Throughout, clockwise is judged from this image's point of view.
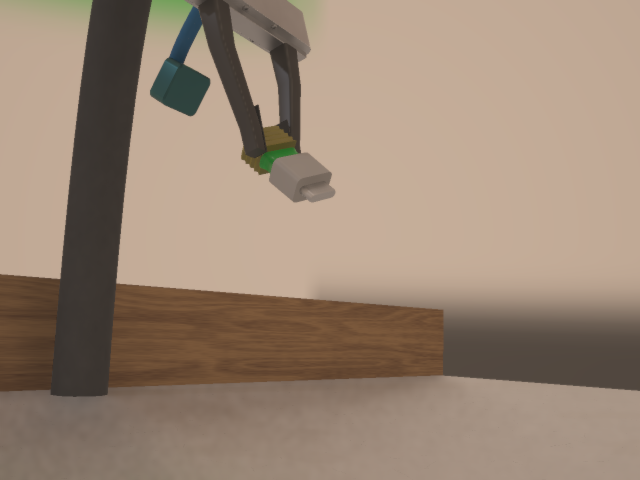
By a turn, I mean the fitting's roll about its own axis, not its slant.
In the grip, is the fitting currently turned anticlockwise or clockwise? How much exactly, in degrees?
27° anticlockwise
